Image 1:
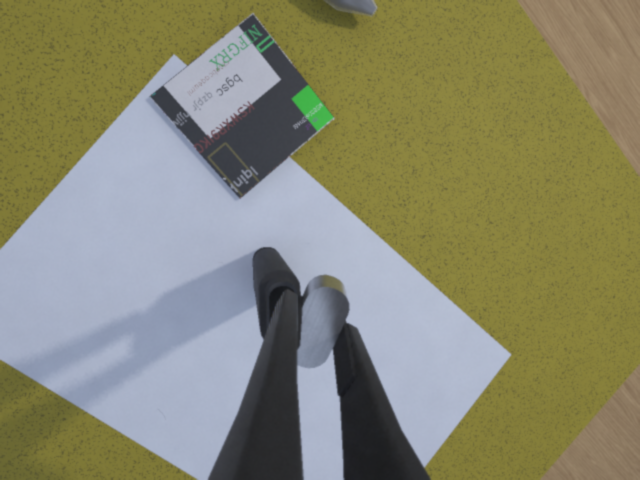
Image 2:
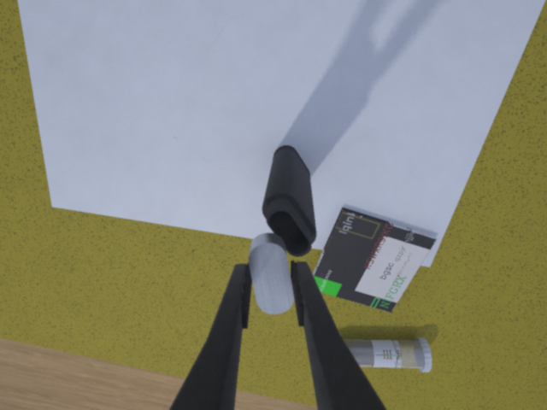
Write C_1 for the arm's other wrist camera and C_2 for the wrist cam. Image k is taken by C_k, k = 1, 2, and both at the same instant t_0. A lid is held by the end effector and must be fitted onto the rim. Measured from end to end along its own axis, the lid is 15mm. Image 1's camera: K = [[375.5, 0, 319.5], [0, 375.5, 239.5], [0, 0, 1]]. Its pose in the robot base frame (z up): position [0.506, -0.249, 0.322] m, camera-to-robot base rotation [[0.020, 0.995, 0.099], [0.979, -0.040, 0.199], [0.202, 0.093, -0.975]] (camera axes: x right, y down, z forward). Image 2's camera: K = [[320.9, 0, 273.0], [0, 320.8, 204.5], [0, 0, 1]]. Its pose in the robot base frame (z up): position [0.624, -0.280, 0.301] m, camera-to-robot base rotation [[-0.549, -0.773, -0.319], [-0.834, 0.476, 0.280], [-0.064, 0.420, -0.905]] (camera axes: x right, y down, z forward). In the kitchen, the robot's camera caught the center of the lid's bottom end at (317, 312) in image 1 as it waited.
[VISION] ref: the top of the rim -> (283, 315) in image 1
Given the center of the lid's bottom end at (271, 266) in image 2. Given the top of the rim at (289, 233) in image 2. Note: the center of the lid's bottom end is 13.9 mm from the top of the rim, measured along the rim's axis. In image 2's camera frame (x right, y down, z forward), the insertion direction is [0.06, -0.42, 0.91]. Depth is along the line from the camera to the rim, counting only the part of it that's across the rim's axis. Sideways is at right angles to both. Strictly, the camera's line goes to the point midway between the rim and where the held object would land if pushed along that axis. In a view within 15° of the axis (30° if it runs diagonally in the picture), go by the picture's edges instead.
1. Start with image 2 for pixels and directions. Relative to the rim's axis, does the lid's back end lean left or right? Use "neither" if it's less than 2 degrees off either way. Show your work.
Leading end at (271, 266)
10 mm back along its center line: (271, 275)
If it were straight, that would be at (269, 278)
The difference has a component of 1.5 px right
At about 2.17 px/mm, that's 1.5 / 2.17 = 0.7 mm
Its back end leans asin(0.7 / 10) = 4° that way, so its leading end points left
So: right
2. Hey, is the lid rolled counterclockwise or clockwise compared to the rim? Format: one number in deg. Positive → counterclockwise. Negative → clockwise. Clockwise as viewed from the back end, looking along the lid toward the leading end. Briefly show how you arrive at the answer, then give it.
Across its leading end, its midline runs from (254, 269) to (288, 263)
Matched to the rim, that would run from (256, 275) to (285, 257)
So it's rolled about 23° clockwise
So: -23
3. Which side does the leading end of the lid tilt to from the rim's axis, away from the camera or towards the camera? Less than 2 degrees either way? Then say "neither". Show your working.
Leading end at (271, 266)
10 mm back along its center line: (271, 275)
If it were straight, that would be at (269, 278)
The difference has a component of 3.7 px towards the camera
At about 1.76 px/mm, that's 3.7 / 1.76 = 2.1 mm
Its back end leans asin(2.1 / 10) = 12° that way, so its leading end points away from the camera
So: away
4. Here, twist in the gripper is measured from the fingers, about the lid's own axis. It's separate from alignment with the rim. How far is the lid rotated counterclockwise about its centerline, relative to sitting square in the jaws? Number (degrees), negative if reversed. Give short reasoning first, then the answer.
Across its leading end, its midline runs from (254, 269) to (288, 263)
Square in the fingers, that would run from (253, 266) to (288, 265)
So it's rolled about 8° counterclockwise
So: 8
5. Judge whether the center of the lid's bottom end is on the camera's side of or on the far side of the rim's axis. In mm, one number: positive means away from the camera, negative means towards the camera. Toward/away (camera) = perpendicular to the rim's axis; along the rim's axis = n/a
11.4
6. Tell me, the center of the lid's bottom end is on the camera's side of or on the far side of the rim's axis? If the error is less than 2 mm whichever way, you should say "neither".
far side
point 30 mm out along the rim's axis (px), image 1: (291, 339)
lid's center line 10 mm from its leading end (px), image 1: (317, 323)
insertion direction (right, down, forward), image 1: [-0.20, -0.09, 0.98]
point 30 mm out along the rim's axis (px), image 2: (287, 268)
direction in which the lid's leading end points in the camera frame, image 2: [-0.02, -0.22, 0.97]
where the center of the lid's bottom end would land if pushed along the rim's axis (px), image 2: (272, 250)
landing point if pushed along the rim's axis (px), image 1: (311, 304)
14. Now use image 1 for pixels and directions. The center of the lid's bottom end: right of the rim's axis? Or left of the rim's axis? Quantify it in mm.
13.7 mm right
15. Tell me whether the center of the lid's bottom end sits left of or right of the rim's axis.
right
